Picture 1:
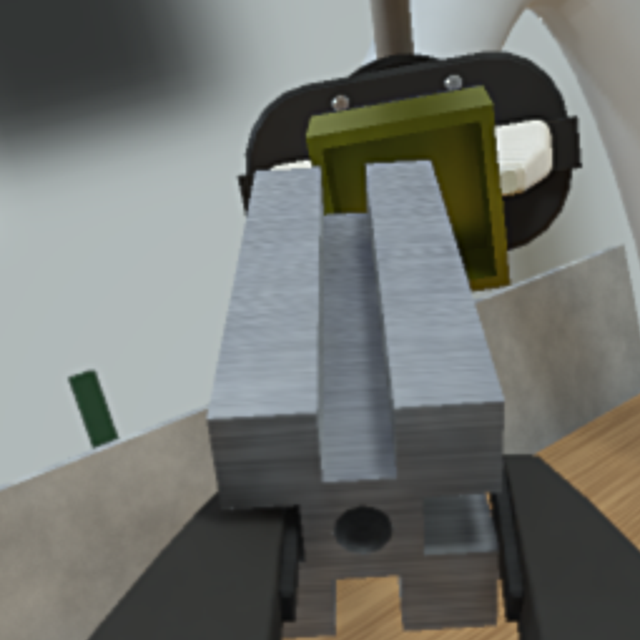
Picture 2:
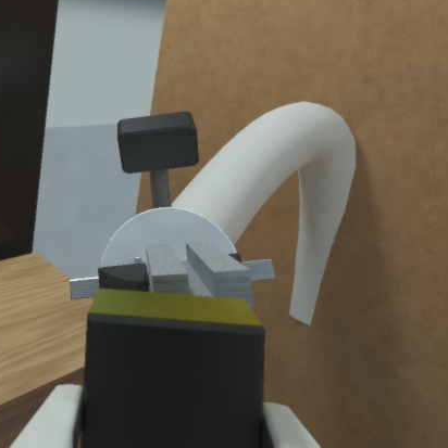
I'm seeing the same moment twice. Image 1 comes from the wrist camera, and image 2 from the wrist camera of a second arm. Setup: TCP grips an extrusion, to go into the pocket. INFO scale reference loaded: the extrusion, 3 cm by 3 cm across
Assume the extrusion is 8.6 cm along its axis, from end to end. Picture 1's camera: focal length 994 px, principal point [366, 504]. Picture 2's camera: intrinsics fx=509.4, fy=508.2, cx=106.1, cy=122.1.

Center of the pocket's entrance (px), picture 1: [412, 214]

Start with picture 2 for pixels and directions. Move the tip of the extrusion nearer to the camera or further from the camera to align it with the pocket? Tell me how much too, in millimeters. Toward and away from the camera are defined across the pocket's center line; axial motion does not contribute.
Further, 0.3 mm

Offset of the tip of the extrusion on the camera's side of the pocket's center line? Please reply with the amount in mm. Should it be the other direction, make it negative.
0.3
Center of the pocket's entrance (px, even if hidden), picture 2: [167, 368]

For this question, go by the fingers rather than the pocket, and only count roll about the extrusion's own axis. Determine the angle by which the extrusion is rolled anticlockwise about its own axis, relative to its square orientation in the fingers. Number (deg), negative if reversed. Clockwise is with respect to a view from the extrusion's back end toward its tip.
3
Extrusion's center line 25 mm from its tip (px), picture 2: [195, 304]
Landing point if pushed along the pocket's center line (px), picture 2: [216, 358]
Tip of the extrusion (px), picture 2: [205, 323]
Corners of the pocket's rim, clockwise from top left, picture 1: [321, 149], [480, 121], [496, 276], [350, 299]
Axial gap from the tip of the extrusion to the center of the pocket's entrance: 27.7 mm

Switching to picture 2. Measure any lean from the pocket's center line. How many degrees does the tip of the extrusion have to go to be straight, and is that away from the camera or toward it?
3°, away from the camera

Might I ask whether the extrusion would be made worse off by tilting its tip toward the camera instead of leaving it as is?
Yes

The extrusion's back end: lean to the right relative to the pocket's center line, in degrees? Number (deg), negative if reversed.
-2

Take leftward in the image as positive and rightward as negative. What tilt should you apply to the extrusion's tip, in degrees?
2°
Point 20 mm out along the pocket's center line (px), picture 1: [415, 244]

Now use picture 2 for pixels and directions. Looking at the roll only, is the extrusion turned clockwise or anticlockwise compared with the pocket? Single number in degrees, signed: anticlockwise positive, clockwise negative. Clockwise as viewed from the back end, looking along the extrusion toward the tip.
-7
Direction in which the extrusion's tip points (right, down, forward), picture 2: [-0.05, -0.13, -0.99]
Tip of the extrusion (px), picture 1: [348, 250]
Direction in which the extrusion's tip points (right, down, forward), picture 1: [-0.03, -0.57, 0.82]
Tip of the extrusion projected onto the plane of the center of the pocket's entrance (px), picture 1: [351, 208]

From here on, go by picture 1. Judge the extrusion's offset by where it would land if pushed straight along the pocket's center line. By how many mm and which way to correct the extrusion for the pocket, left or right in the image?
12.4 mm right

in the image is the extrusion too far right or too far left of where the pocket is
too far left
